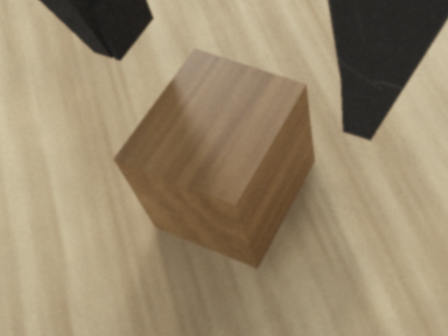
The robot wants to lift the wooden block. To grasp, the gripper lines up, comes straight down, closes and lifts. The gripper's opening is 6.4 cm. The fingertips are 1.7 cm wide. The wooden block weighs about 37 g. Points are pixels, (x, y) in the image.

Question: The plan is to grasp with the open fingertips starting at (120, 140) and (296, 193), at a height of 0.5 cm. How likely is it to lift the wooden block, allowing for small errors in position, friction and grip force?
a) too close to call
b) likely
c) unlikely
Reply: a
